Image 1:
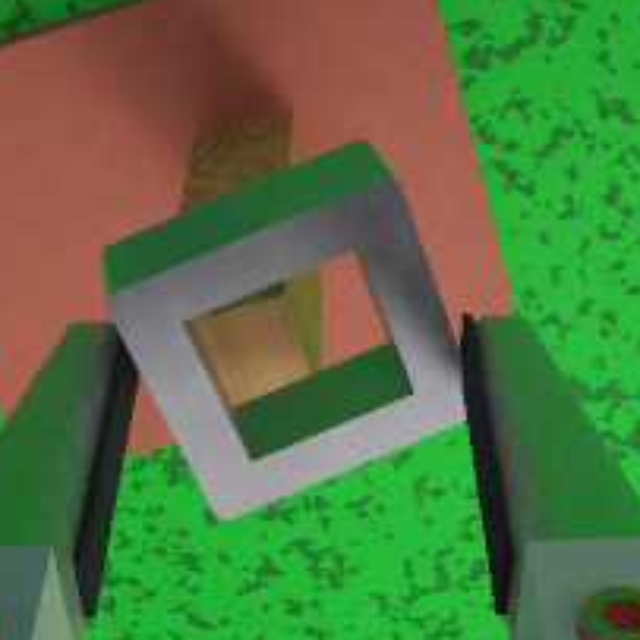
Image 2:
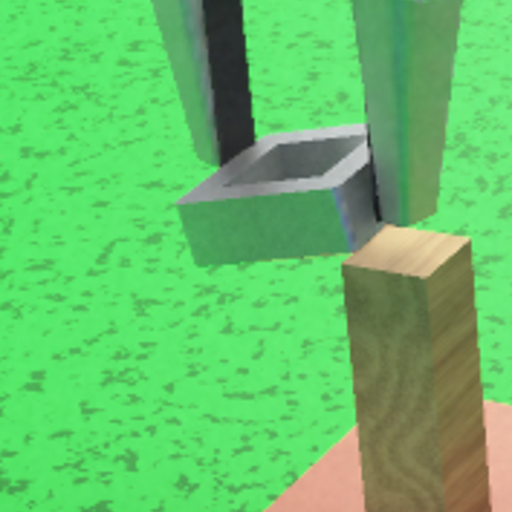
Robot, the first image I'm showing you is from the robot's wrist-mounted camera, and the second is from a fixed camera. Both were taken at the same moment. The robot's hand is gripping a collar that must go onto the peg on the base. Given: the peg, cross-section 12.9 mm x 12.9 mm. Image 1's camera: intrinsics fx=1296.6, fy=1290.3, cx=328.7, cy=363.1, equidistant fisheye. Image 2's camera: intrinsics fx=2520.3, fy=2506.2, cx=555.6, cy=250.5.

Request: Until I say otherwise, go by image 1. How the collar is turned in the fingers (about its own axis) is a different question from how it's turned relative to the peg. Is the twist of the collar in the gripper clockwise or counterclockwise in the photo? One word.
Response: counterclockwise

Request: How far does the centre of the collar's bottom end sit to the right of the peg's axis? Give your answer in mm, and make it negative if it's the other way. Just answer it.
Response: 3.6

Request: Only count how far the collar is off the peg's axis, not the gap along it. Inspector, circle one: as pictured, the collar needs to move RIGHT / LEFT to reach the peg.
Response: Left

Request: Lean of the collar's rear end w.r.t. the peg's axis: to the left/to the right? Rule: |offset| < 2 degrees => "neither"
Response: right

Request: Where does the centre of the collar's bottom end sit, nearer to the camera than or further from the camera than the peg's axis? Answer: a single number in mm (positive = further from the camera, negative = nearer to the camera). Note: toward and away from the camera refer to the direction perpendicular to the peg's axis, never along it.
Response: -11.3

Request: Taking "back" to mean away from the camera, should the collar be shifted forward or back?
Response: back

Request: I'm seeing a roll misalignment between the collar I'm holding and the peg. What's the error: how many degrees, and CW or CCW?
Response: 3° CCW

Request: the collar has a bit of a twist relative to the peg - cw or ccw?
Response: ccw

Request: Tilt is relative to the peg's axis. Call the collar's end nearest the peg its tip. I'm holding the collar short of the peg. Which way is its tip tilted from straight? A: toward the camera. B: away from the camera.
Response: B
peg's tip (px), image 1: [238, 366]
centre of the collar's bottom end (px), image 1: [282, 308]
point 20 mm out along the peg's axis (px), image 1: [226, 498]
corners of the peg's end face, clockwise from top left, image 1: [154, 328], [282, 296], [320, 403], [198, 431]
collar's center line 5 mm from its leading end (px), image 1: [293, 335]
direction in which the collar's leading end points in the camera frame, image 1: [-0.22, -0.50, 0.84]
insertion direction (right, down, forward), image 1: [0.00, -0.56, 0.83]
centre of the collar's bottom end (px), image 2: [318, 223]
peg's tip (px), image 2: [406, 250]
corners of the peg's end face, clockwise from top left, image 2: [340, 263], [387, 224], [471, 238], [426, 277]
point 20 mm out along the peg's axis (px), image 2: [394, 112]
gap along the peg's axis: 7.0 mm
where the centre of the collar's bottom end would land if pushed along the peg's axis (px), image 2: [323, 271]
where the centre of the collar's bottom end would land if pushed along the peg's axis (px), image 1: [284, 269]

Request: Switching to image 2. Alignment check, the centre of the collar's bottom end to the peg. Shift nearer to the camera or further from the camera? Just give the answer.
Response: further

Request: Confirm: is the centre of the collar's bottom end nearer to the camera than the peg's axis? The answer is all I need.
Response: yes
